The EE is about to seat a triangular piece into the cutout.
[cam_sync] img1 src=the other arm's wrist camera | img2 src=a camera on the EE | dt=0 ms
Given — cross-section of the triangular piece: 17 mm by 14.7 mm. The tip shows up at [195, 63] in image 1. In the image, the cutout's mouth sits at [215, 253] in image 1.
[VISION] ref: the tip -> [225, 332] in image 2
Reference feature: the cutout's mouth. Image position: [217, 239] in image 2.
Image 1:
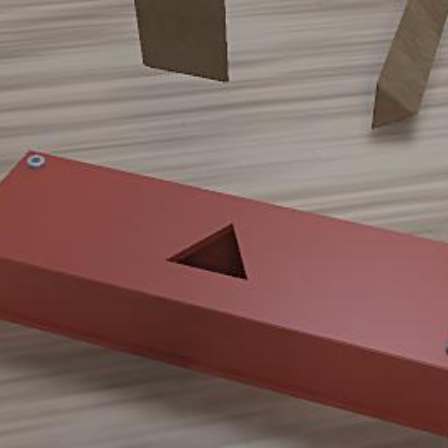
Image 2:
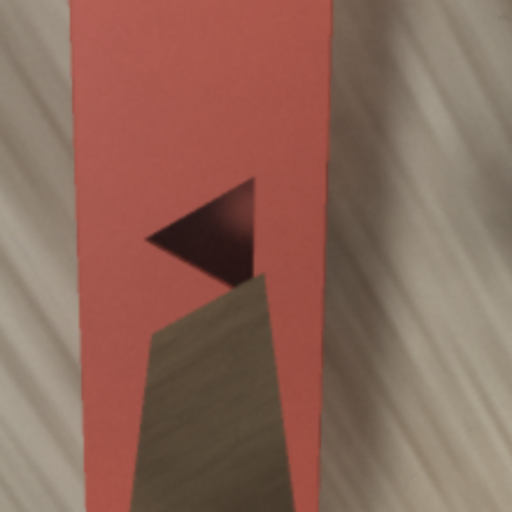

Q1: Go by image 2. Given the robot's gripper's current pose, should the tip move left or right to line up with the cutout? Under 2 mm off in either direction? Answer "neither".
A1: neither

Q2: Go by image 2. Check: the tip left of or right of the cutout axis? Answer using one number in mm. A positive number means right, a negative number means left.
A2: 0.9

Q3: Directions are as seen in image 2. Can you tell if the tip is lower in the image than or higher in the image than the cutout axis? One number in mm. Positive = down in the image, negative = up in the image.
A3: 0.5
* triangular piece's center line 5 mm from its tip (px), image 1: [193, 37]
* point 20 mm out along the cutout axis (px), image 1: [209, 184]
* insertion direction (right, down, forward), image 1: [-0.03, 0.61, 0.79]
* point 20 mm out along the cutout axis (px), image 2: [217, 272]
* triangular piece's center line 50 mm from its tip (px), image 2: [231, 486]
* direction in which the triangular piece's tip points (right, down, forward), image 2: [0.00, -0.34, 0.94]
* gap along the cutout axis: 47.9 mm
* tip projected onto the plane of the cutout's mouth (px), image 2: [222, 242]
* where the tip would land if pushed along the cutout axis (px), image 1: [211, 255]
